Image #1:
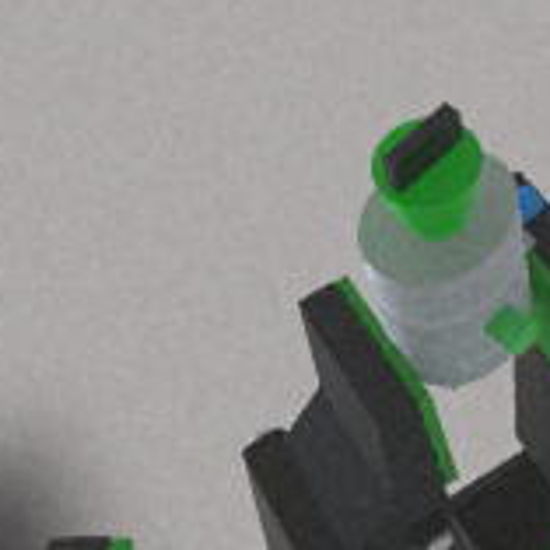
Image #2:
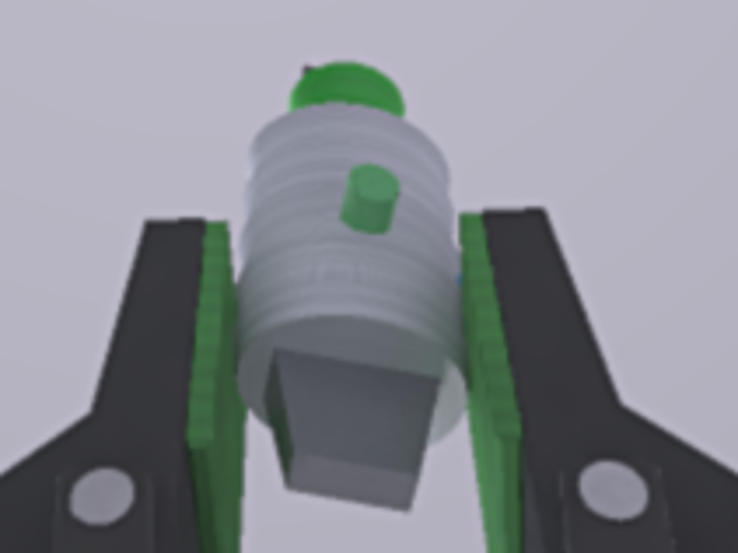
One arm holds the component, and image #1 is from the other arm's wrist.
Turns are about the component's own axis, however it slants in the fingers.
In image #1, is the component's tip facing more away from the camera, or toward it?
toward

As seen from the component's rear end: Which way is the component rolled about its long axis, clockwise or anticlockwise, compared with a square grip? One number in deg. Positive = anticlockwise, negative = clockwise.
-14
